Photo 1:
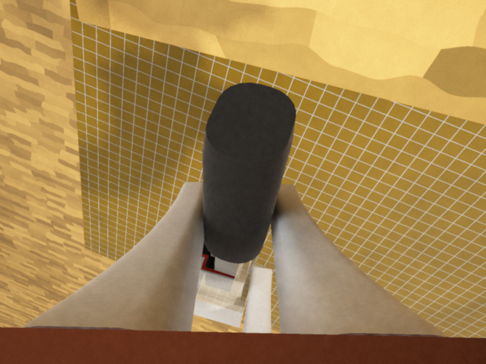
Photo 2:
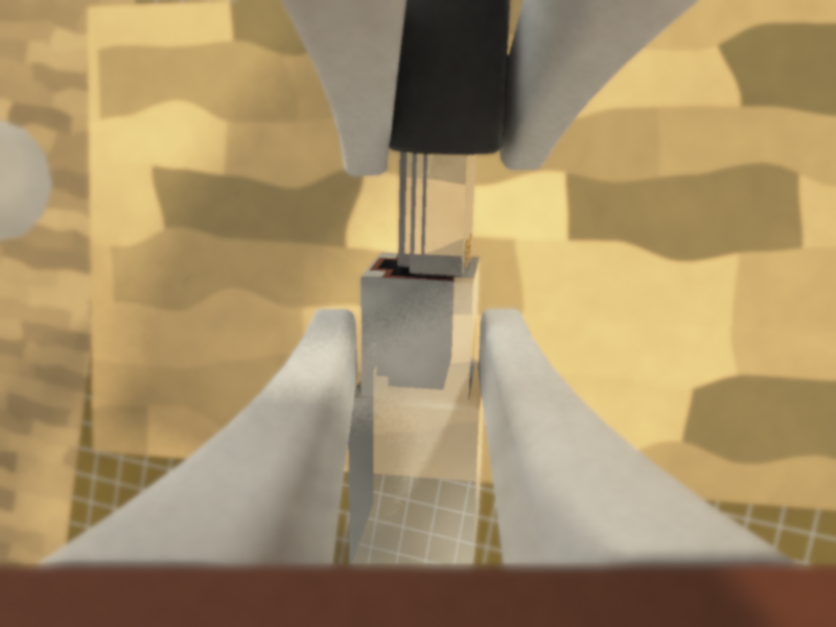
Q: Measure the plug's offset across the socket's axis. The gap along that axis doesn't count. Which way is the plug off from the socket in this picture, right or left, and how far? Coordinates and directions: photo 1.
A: Right, 2 mm
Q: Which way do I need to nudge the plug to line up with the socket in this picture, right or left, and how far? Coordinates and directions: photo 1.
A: Left, 2 mm
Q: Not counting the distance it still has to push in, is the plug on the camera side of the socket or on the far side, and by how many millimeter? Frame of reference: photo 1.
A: On the camera side, 1 mm.
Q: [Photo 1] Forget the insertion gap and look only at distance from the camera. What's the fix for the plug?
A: Move it away from the camera.
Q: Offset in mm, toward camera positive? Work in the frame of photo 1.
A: 1 mm
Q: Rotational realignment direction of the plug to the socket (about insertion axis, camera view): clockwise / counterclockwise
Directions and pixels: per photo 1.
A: counterclockwise
